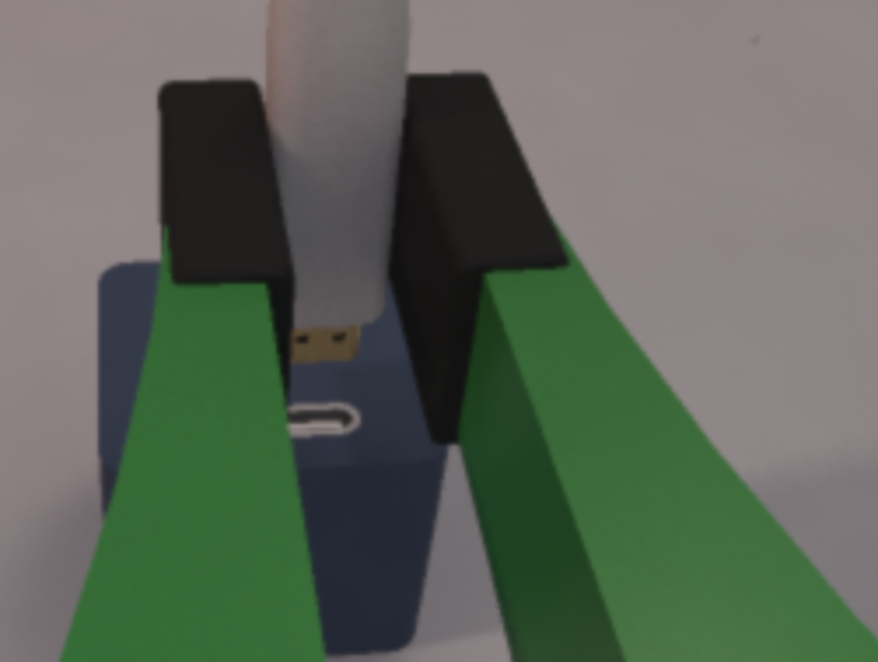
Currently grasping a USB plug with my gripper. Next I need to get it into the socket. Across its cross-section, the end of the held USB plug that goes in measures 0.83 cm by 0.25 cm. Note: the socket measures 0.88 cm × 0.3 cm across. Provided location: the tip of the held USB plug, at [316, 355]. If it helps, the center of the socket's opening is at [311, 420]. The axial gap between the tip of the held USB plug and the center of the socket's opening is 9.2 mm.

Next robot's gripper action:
It's lined up and straight, so guide it straight in.
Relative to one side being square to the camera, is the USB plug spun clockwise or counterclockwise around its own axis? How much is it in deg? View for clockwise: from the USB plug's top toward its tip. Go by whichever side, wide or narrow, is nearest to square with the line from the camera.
9.8° counterclockwise
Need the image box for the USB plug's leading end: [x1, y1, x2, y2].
[276, 345, 357, 364]
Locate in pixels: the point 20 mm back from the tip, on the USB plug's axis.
[328, 193]
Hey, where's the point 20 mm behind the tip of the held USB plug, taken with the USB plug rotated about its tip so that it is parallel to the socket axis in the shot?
[327, 193]
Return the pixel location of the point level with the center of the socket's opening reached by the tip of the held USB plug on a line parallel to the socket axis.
[311, 420]
